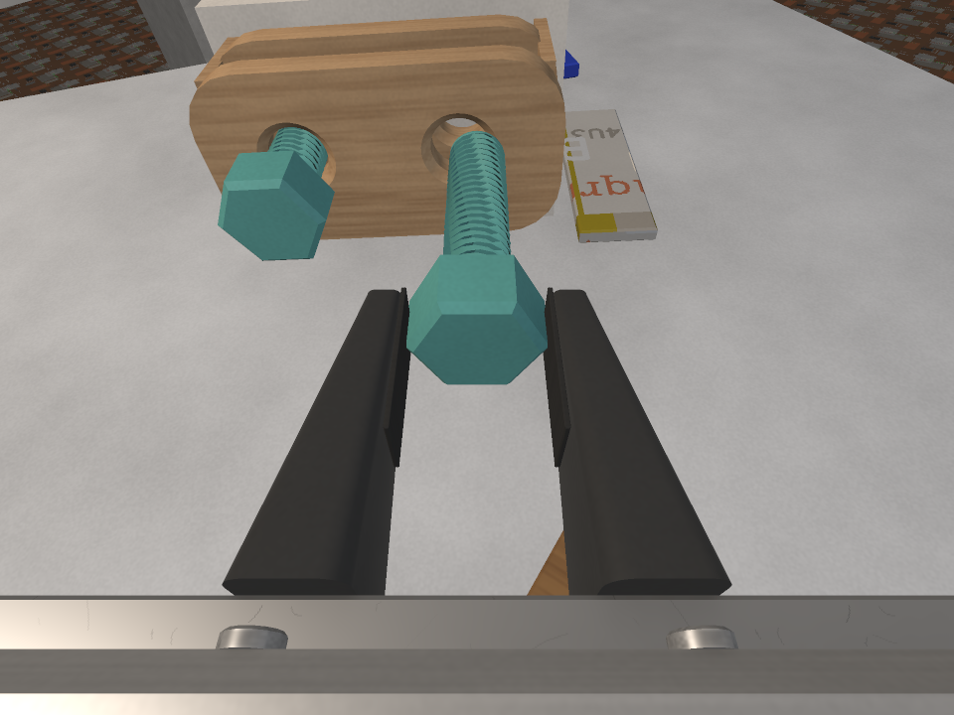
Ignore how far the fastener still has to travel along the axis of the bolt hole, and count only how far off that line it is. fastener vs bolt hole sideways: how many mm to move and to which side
3.7 mm, left
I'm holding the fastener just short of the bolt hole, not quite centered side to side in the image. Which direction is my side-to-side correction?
Leftward.
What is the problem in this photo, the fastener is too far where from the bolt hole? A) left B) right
B
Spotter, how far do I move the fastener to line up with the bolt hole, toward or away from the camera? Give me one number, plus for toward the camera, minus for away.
-1.3 mm
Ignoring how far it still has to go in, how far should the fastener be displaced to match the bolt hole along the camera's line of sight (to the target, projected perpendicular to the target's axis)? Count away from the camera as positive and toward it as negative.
+1.3 mm
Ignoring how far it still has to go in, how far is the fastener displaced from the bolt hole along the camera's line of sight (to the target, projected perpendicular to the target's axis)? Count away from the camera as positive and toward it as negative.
-1.3 mm
